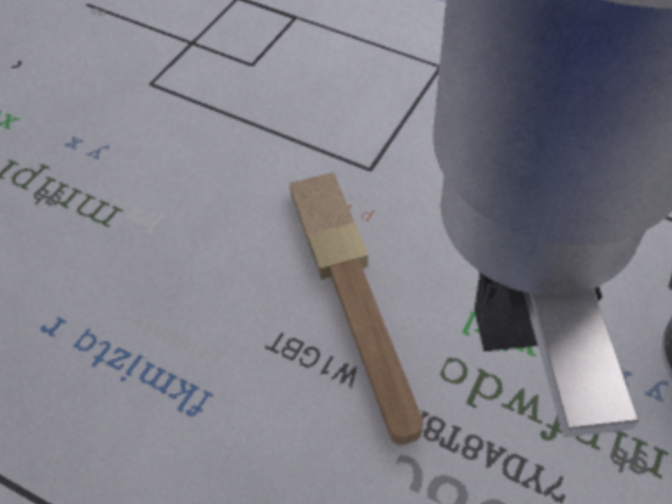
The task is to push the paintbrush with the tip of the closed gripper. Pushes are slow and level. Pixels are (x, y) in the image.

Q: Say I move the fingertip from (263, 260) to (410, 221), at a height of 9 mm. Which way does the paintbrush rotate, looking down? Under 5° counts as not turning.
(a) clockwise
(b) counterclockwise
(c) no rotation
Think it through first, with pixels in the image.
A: In the image, it goes mostly right.
The center of mass is at (349, 281).
The push's line passes above the center of mass.
Pushing right, above the center of mass, turns it clockwise.
Answer: a
